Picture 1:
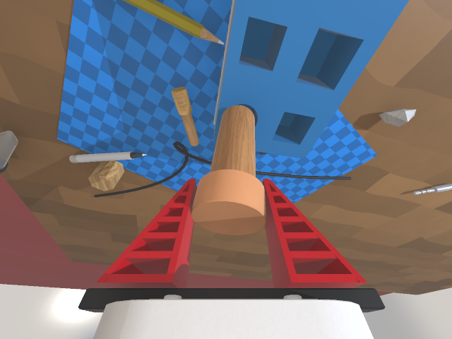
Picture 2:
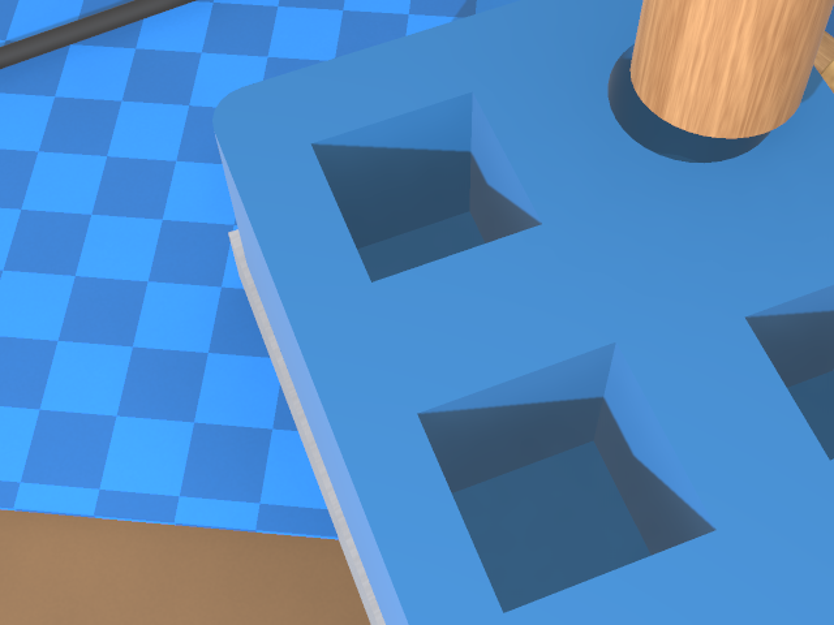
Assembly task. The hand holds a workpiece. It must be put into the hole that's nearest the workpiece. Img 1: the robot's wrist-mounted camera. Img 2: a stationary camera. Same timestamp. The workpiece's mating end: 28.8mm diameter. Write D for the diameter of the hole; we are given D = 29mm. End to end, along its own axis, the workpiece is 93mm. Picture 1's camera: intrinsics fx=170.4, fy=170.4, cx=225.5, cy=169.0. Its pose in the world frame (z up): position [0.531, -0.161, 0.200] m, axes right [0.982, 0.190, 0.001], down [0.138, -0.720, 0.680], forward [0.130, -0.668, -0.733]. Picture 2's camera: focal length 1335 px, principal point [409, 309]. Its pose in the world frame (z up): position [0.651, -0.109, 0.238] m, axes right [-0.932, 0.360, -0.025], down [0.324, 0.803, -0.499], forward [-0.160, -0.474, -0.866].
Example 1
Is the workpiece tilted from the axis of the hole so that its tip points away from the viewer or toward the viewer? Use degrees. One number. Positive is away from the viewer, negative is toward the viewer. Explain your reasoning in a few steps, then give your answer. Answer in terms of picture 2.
If it were straight, the workpiece would be seen about 41° from end-on
It's seen about 49° from end-on
Its rear end leans 49 - 41 = 8° away from the viewer, so its tip points toward the viewer
Answer: -8
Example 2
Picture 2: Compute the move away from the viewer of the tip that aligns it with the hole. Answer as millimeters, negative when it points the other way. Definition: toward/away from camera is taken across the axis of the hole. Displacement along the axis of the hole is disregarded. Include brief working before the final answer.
Picture 2: tip at [716, 77], hole at [693, 93]
Picture 1: tip at [238, 120], hole at [241, 120]
Let g be the gap along the axis, d the offset away from picture 2's camera, and s the offset to the right in picture 2
s ≈ 3.0 mm
In picture 2 it looks 3.4 mm out along the axis: 0.65 g + 0.76 d - 0.01 s = 3.4
In picture 1 it looks -3.0 mm across the axis (right is positive): -0.87 d - 0.49 s = -3.0
Solving: g = 3.2 mm, d = 1.8 mm
Answer: -1.8
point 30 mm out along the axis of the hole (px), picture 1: [244, 138]
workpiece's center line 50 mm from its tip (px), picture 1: [233, 161]
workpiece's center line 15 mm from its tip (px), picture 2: [734, 6]
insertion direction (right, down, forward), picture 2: [0.03, 0.50, 0.87]
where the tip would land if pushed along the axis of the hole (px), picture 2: [712, 89]
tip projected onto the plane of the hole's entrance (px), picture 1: [237, 118]
